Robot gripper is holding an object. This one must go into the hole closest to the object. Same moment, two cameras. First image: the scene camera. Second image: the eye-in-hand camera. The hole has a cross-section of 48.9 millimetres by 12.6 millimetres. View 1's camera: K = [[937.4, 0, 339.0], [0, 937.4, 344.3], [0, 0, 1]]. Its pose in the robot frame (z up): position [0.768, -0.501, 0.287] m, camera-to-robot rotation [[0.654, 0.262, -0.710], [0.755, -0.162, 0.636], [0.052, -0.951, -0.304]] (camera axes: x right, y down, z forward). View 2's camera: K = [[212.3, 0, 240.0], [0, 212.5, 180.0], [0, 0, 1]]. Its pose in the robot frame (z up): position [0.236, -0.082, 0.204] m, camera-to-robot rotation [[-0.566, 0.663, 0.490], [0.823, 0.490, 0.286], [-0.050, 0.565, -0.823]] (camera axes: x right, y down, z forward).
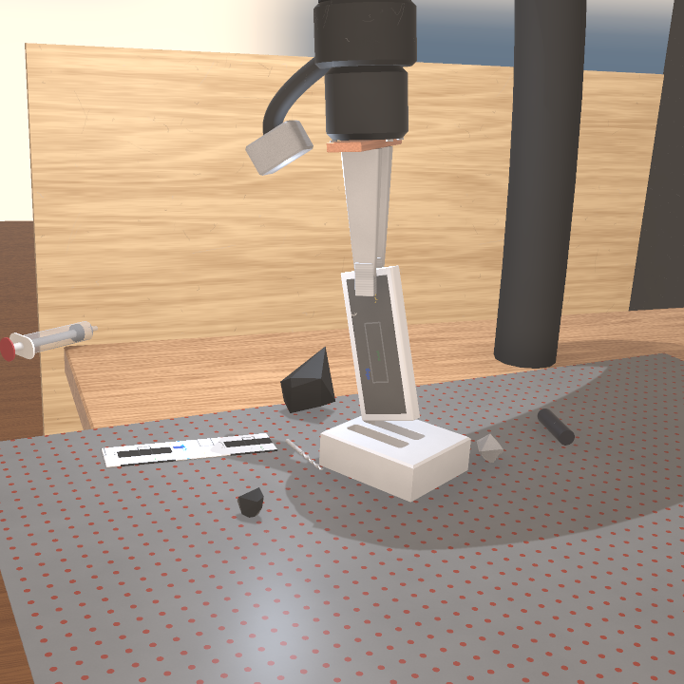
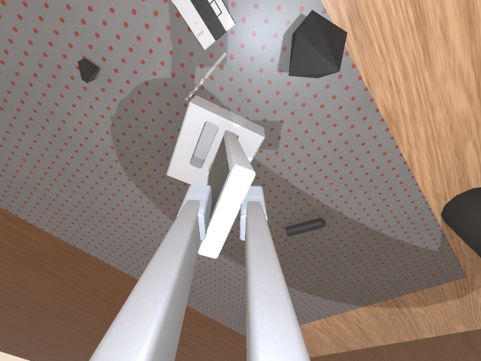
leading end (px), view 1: (390, 419)
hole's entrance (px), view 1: (394, 428)
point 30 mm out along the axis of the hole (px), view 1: (397, 389)
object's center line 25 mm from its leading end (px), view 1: (385, 385)
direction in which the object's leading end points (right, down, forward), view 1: [0.14, 0.98, 0.10]
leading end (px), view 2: (221, 155)
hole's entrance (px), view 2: (222, 155)
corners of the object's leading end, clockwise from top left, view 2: (225, 129), (235, 133), (217, 179), (207, 176)
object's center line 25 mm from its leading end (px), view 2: (221, 163)
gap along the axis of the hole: 6.6 mm
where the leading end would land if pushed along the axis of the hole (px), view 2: (222, 152)
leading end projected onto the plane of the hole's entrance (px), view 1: (390, 427)

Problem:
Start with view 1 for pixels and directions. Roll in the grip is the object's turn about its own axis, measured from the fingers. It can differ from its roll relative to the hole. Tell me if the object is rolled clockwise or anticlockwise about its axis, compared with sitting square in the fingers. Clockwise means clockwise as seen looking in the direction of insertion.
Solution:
clockwise

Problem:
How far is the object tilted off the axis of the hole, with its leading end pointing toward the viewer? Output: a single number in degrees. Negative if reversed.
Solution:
11

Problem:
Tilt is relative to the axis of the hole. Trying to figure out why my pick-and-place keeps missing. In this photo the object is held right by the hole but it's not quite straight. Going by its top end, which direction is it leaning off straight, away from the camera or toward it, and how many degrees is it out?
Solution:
Away from the camera, 11°

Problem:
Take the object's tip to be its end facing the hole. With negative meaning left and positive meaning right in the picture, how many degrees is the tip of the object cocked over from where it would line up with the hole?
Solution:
12°

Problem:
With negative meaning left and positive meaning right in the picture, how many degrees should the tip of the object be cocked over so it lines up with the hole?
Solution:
-12°

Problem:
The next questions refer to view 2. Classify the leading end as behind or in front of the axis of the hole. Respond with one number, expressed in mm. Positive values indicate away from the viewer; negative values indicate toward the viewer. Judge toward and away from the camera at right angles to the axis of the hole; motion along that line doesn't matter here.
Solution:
-2.8
